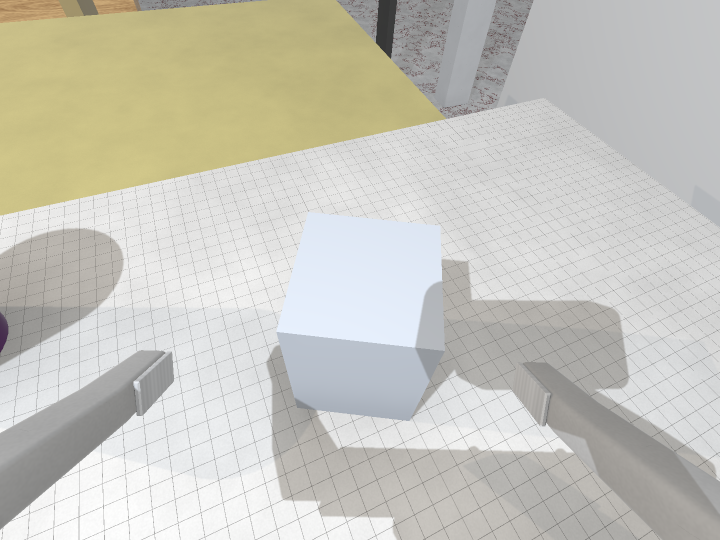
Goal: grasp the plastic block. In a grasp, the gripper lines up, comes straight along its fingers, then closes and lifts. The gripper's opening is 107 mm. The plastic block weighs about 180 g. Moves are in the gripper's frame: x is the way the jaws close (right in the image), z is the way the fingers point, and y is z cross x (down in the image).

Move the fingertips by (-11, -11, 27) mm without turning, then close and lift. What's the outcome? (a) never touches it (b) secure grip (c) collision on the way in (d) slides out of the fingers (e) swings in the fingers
b
